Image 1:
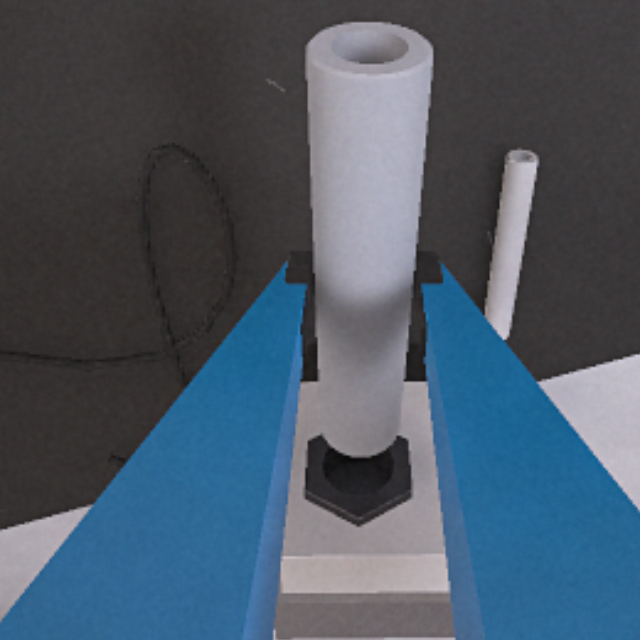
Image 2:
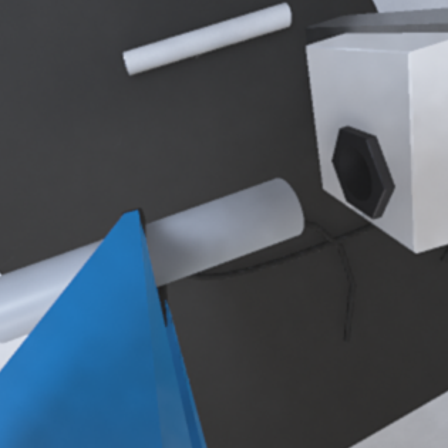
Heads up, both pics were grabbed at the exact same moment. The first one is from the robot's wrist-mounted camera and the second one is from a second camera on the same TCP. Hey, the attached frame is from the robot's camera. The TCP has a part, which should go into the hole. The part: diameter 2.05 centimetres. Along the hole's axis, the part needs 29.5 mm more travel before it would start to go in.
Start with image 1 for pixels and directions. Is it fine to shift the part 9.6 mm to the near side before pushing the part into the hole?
No. That move goes the wrong way. Tilt the part's back end 7° to the far side, pivoting on its leading end. Shift the part 9.6 mm to the far side. Then push it straight in.
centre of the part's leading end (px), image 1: (360, 420)
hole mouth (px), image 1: (358, 463)
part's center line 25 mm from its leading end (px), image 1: (361, 357)
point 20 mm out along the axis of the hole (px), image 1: (358, 416)
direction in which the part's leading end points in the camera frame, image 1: [-0.02, 0.78, 0.63]
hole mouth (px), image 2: (355, 173)
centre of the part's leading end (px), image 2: (286, 206)
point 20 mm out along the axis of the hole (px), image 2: (301, 190)
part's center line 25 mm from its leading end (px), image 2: (218, 231)
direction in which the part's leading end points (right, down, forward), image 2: [0.94, -0.33, 0.09]
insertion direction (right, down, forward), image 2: [0.96, -0.29, -0.02]
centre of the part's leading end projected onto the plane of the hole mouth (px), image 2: (370, 181)
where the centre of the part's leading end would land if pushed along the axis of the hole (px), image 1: (359, 493)
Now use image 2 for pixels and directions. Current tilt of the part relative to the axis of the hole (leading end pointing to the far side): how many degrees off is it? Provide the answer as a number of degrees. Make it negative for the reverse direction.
+7
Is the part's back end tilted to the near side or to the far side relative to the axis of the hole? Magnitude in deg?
7° to the near side
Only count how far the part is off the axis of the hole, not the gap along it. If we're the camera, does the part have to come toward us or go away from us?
away from us
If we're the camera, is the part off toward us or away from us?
toward us
